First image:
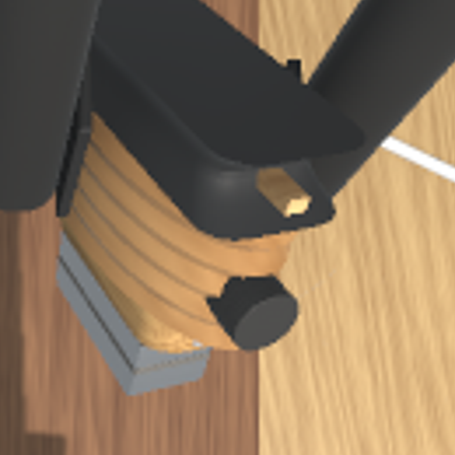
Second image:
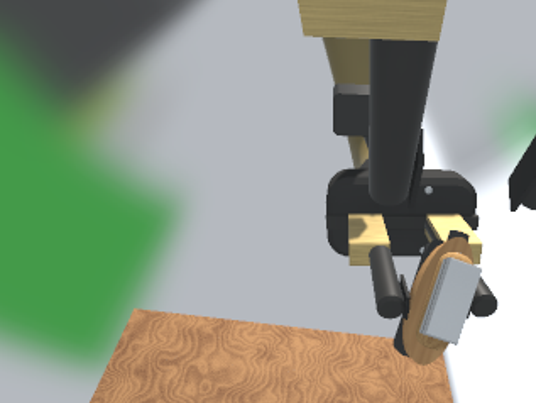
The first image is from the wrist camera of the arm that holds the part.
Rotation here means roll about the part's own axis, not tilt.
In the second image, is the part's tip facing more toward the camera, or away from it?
Toward

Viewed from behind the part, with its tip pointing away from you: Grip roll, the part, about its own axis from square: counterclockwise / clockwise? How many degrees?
19° counterclockwise
